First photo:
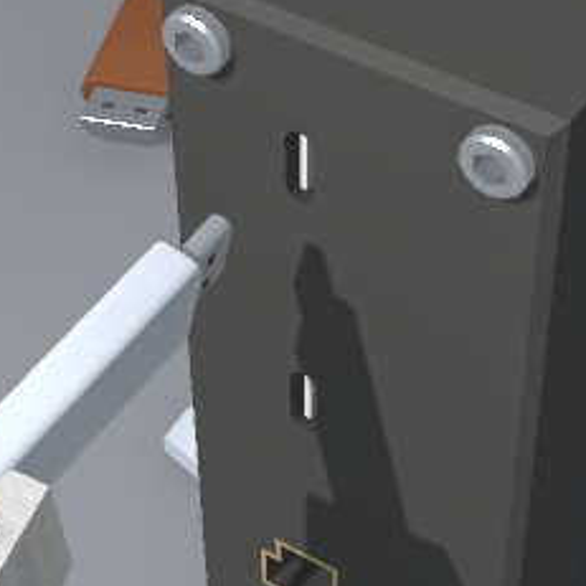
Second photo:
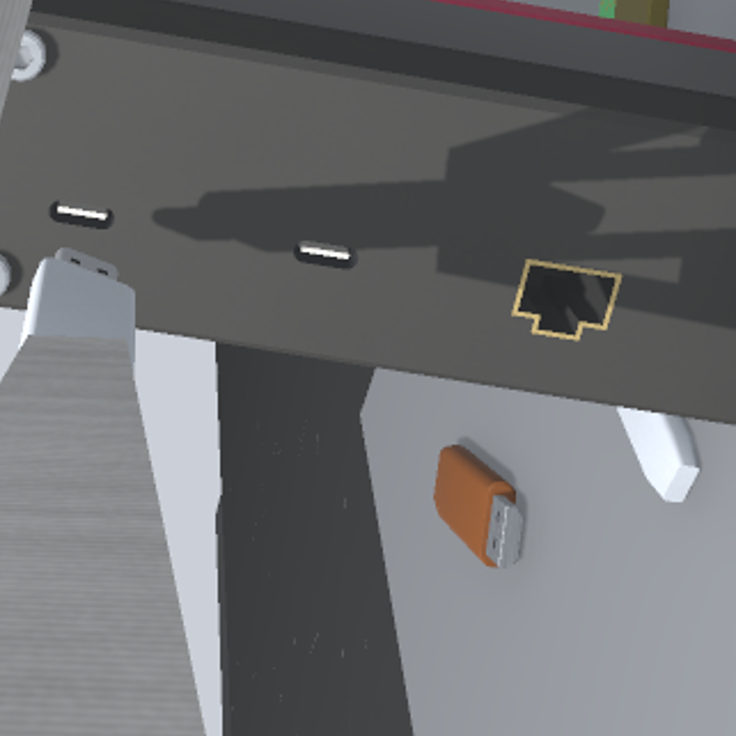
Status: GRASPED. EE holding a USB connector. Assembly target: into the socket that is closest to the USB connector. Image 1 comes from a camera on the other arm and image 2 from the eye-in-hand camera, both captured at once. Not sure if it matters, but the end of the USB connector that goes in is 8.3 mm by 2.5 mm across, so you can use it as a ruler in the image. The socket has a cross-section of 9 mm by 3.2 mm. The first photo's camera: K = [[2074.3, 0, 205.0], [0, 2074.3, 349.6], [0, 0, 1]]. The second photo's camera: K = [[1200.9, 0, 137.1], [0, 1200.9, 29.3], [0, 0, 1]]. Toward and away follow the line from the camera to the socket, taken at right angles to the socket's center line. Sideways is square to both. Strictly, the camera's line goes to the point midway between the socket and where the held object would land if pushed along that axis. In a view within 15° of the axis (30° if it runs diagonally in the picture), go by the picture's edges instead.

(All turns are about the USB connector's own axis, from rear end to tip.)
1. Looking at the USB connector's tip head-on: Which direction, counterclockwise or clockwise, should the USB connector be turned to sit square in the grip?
Clockwise
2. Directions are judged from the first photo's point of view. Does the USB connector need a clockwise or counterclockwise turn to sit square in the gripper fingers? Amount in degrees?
21 degrees counterclockwise
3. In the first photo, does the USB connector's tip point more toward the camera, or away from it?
Away
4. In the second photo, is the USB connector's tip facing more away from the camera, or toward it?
Away
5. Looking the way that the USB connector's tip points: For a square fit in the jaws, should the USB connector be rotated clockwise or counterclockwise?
Counterclockwise
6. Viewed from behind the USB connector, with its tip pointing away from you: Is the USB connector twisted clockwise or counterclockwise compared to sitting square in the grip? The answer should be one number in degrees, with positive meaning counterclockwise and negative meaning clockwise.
-21
